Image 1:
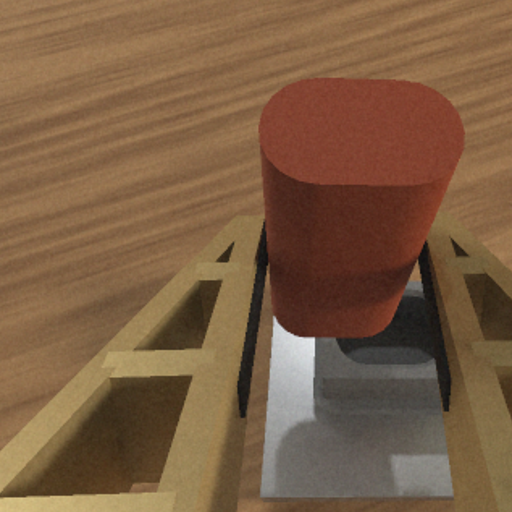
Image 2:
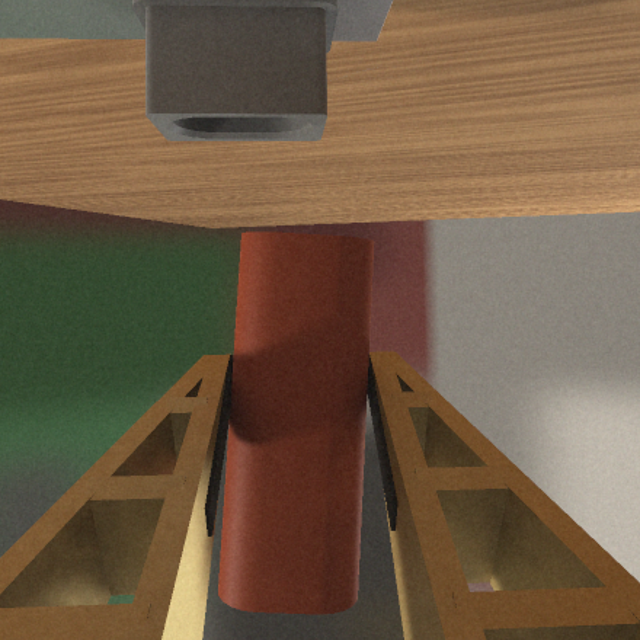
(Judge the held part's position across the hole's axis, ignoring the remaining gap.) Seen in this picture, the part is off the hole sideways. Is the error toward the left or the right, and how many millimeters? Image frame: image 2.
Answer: Toward the right, 11.3 mm
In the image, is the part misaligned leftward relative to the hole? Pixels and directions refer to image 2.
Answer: No
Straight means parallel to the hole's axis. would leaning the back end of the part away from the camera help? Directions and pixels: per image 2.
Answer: yes
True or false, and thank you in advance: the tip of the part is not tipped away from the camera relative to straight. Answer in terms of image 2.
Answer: False
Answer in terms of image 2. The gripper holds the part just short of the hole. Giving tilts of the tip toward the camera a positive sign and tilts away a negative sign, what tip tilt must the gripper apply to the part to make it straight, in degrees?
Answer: +2°
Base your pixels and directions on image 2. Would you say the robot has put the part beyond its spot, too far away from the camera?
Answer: No
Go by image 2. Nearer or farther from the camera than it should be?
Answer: nearer
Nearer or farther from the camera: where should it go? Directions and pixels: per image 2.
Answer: farther
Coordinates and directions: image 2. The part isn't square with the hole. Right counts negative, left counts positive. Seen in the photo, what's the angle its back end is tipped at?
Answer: 4°
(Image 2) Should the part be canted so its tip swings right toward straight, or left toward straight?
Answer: Left
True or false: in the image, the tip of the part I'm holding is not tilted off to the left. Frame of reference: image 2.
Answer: True
